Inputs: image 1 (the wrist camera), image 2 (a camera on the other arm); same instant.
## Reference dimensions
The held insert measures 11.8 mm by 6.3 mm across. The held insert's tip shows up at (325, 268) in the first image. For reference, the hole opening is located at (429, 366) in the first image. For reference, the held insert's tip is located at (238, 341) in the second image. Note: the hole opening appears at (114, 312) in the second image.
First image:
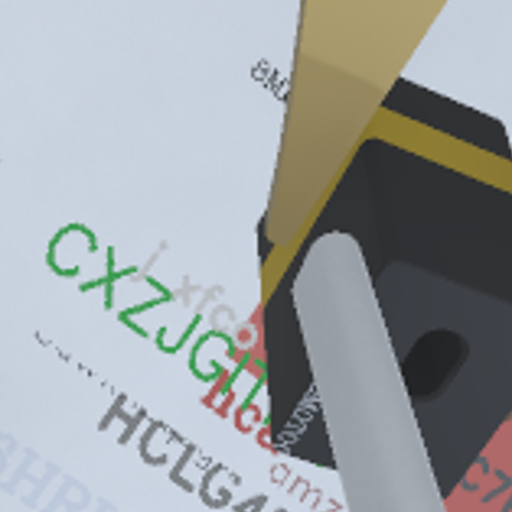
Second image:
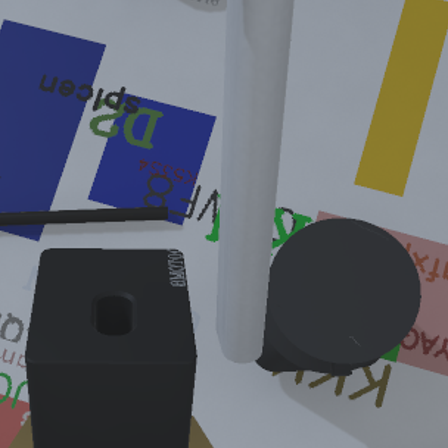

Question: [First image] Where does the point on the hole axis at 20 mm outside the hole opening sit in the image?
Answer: (448, 468)
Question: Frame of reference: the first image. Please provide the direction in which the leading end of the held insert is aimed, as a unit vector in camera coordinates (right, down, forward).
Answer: [-0.21, -0.60, 0.77]
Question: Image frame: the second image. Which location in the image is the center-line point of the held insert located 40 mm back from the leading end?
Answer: (252, 103)
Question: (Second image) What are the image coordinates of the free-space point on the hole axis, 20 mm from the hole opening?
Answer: (114, 208)
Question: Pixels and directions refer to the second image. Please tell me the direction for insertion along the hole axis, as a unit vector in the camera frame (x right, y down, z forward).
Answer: [0.00, 0.78, 0.63]
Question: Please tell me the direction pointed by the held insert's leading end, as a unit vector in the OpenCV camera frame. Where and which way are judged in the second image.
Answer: [0.07, 0.74, 0.67]
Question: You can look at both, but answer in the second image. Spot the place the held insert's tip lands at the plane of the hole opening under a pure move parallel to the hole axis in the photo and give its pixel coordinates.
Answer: (237, 345)
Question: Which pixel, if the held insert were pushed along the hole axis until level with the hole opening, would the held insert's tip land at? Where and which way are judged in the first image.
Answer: (324, 264)
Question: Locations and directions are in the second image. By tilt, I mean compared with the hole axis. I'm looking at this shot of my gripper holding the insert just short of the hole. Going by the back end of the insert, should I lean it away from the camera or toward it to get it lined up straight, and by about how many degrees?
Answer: Away from the camera, 3.7°
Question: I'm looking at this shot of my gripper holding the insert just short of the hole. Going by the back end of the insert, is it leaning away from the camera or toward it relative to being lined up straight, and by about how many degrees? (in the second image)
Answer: Toward the camera, 3.7°
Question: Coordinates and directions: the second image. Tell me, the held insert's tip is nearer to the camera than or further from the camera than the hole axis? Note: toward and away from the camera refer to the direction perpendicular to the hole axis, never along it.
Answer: nearer
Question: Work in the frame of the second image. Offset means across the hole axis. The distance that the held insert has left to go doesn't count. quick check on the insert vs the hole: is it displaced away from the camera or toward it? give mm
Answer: toward the camera, 7.1 mm
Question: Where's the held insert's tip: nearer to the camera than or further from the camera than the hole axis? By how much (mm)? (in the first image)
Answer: nearer, 19.2 mm
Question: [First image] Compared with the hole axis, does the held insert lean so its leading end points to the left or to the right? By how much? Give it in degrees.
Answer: left, 5.3 degrees
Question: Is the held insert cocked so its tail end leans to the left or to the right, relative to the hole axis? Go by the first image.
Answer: right
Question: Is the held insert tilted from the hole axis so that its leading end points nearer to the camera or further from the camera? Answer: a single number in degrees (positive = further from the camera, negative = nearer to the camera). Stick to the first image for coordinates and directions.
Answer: 0.4
